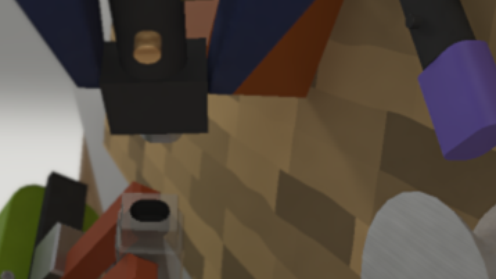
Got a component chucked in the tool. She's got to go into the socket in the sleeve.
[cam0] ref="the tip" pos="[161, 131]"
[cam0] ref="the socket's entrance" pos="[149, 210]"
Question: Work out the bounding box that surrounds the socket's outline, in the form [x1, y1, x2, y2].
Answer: [129, 199, 169, 222]
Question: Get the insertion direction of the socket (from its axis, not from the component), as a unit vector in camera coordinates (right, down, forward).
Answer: [0.02, 0.73, 0.68]
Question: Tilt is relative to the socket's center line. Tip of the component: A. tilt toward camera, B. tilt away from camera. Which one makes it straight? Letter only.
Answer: A
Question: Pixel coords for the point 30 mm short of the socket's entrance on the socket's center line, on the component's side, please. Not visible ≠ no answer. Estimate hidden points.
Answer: [149, 131]
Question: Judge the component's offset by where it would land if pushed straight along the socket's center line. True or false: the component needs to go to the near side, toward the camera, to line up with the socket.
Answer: False
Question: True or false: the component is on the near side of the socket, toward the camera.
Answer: True
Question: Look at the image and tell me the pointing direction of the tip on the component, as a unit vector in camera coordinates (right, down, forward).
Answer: [0.10, 0.60, 0.80]
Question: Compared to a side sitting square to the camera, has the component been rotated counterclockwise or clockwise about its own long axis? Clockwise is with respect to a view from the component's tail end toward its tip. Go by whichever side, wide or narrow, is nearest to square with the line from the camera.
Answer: Clockwise
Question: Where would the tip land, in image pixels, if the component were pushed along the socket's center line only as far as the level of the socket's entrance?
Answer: [160, 228]
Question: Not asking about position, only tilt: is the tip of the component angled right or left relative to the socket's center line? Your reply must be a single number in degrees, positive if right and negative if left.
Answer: 4.3
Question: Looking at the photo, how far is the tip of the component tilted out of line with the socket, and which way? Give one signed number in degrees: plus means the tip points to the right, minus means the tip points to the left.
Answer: 4.3°
